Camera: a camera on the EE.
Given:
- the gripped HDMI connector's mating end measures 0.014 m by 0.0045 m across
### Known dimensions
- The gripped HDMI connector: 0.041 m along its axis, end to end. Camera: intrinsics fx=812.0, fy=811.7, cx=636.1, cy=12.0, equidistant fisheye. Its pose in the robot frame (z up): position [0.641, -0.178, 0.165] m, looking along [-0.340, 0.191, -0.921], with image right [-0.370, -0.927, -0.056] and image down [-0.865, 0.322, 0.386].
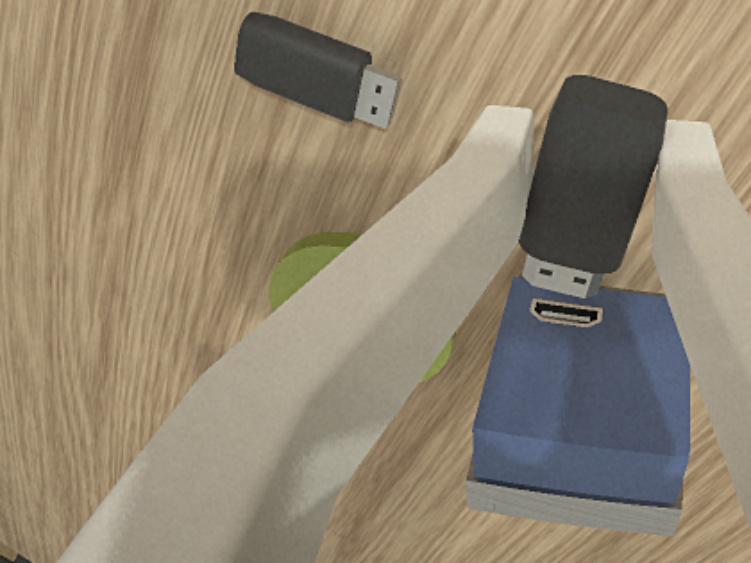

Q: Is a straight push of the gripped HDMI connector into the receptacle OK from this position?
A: Not yet. Tilt the gripped HDMI connector's tail end 8° left, pivoting on its tip. Move the gripped HDMI connector 1.8 mm right and 24.3 mm away from the camera. Then slide it straight in.
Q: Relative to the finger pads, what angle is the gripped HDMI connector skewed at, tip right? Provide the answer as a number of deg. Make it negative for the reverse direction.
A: -12
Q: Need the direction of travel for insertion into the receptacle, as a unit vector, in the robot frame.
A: [-0.88, 0.48, 0.00]
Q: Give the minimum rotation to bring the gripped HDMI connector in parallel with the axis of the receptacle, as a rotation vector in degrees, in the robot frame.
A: [0, 1, 8]
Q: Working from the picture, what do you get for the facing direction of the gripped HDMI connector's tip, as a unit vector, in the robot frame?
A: [-0.80, 0.60, -0.01]
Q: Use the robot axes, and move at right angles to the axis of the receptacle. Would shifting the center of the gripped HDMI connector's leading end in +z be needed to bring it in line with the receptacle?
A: No
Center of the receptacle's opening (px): (565, 313)
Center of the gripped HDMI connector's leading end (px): (559, 284)
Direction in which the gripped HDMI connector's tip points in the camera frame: [-0.26, 0.88, 0.40]
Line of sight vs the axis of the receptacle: 45°
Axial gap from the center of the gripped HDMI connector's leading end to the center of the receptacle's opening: 31.4 mm
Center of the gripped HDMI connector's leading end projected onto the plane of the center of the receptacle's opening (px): (550, 393)
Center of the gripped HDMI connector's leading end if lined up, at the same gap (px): (576, 206)
